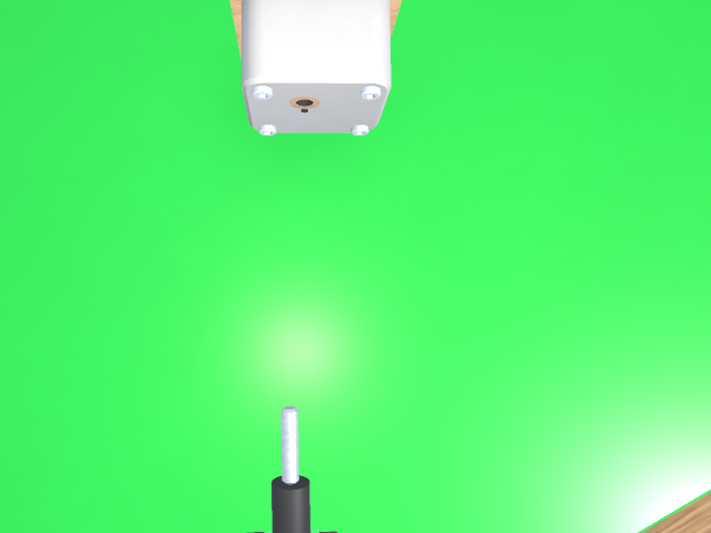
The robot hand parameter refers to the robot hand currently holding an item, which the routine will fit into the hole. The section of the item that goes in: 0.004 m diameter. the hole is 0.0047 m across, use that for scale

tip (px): (289, 407)
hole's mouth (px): (304, 102)
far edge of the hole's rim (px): (304, 106)
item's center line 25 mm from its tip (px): (291, 510)
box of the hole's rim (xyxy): [296, 99, 313, 106]
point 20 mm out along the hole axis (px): (305, 174)
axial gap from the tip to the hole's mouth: 80.8 mm
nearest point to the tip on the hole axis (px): (306, 400)
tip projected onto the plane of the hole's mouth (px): (287, 67)
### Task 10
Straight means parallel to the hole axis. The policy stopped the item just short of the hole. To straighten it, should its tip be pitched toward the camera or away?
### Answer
Its tip should be pitched away from the camera.
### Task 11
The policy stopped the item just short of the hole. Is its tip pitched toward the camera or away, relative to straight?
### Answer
Its tip is pitched toward the camera.
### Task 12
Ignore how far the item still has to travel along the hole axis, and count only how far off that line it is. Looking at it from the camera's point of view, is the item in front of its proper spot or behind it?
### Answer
front
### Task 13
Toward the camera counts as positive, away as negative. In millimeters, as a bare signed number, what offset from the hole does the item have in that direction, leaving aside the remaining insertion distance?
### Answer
21.3
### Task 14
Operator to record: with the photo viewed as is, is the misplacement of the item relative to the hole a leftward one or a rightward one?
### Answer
Leftward
